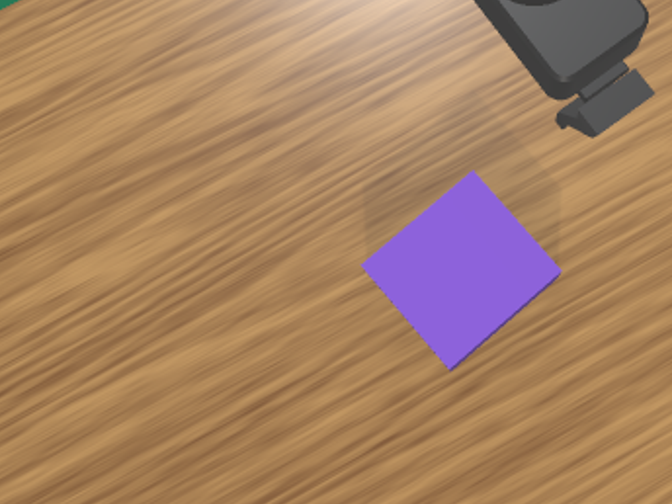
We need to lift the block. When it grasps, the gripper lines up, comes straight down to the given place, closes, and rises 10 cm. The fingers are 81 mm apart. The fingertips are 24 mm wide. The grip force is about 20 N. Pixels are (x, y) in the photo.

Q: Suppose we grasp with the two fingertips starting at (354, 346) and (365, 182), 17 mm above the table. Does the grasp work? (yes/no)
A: no
